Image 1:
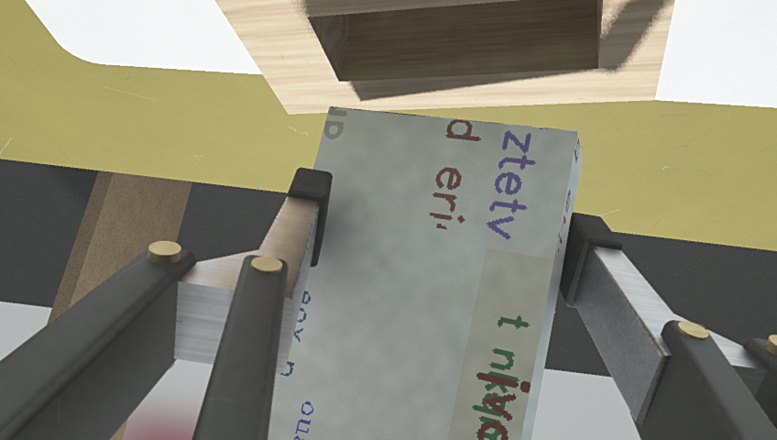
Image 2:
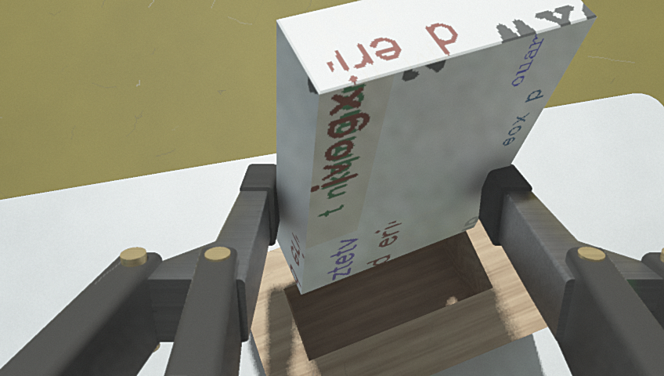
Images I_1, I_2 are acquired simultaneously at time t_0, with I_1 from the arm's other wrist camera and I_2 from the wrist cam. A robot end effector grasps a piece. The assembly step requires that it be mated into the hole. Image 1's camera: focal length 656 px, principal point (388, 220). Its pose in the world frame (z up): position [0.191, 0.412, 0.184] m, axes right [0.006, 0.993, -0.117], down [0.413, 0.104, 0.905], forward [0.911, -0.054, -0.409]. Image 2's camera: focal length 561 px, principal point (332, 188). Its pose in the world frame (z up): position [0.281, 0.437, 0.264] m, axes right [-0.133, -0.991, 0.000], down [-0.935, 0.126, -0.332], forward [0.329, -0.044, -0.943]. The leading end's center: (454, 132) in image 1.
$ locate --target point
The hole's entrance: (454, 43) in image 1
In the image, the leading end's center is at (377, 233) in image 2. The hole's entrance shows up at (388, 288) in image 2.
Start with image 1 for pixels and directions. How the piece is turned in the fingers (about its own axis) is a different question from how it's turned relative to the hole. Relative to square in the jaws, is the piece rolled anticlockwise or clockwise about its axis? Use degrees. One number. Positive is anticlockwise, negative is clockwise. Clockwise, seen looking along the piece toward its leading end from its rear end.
+24.5
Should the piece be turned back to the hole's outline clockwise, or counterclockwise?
clockwise
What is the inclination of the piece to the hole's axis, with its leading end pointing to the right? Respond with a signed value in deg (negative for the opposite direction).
+6.9
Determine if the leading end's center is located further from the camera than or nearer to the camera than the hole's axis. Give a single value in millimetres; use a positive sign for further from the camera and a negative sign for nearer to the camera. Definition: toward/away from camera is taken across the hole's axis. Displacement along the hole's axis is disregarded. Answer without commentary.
+14.5
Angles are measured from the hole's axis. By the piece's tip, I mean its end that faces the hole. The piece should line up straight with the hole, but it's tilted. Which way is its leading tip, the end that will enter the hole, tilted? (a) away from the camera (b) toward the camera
b
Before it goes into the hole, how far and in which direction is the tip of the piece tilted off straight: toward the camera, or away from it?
13.5° toward the camera
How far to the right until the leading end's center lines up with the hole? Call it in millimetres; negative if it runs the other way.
-1.8
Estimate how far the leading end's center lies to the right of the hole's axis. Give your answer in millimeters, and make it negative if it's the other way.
+1.8
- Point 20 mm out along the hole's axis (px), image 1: (447, 119)
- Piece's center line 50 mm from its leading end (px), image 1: (407, 345)
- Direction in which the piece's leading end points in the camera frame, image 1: [0.22, -0.96, 0.17]
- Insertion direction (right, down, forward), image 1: [0.12, -0.90, 0.41]
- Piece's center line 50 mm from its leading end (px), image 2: (410, 125)
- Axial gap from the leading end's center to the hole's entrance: 14.0 mm
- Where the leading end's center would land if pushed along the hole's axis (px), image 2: (374, 244)
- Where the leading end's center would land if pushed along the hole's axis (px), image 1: (458, 83)
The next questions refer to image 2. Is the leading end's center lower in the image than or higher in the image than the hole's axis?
Higher
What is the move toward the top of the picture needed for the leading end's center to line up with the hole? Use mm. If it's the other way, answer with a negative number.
-14.0
